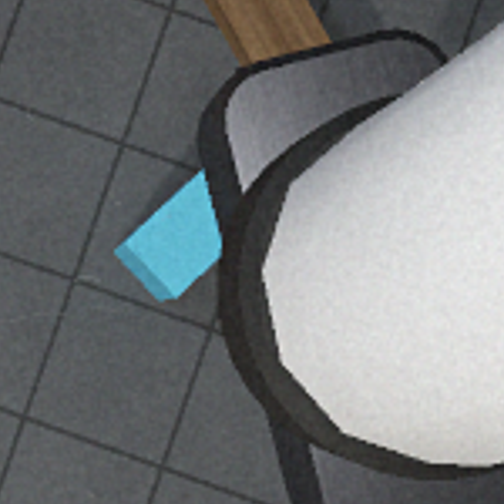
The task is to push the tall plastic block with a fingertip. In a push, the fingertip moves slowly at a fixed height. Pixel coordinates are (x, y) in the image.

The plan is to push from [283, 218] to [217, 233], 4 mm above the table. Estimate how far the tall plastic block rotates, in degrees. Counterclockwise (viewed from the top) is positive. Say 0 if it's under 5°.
0
